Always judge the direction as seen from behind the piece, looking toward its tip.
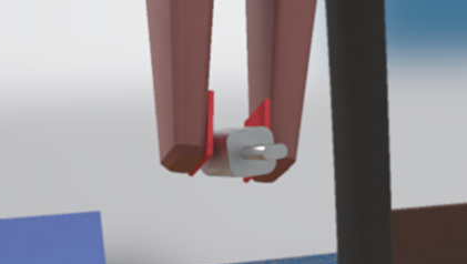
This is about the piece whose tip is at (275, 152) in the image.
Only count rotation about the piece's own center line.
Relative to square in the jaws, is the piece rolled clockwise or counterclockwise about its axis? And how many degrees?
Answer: 15 degrees clockwise
